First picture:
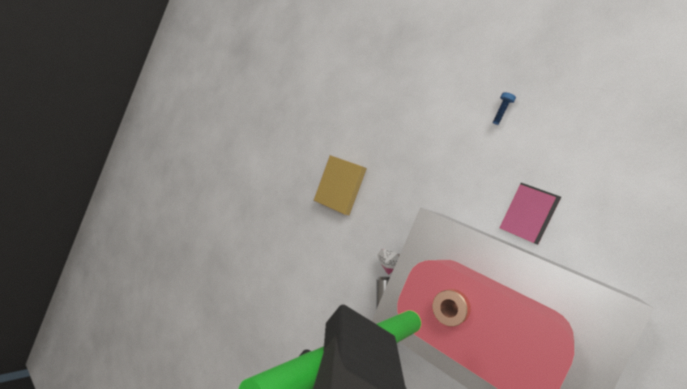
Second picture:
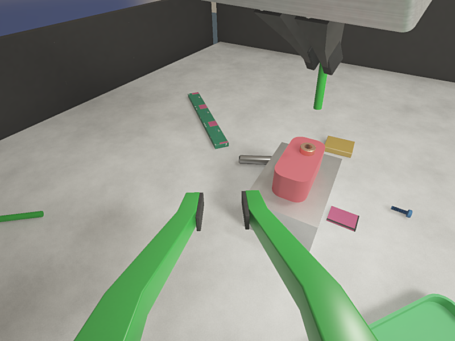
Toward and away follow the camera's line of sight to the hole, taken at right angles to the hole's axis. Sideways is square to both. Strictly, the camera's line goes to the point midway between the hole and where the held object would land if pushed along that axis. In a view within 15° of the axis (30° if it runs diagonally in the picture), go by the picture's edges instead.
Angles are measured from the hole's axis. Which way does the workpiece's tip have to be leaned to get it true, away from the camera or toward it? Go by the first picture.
Away
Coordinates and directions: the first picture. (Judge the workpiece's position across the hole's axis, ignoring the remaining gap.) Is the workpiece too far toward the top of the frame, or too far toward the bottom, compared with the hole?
Too far toward the top
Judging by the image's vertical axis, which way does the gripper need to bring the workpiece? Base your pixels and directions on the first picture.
Down
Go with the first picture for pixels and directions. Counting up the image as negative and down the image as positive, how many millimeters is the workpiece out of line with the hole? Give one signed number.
-1 mm
